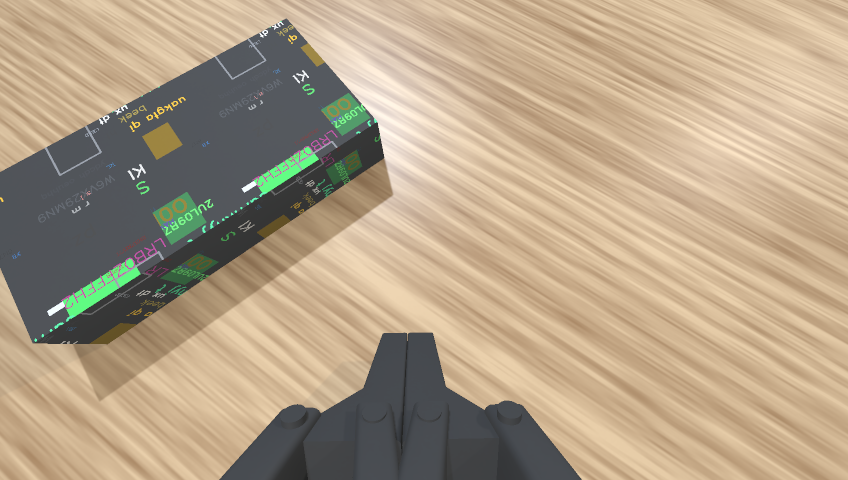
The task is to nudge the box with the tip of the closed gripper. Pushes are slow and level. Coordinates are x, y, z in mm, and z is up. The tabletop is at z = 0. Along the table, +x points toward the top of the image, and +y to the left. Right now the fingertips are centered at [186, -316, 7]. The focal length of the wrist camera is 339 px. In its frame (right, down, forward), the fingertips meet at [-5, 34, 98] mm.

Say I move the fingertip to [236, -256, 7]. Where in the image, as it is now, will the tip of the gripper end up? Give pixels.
[229, 197]

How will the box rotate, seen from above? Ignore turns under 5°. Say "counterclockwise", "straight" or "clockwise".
straight

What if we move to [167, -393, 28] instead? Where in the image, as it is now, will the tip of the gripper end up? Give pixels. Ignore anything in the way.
[764, 453]
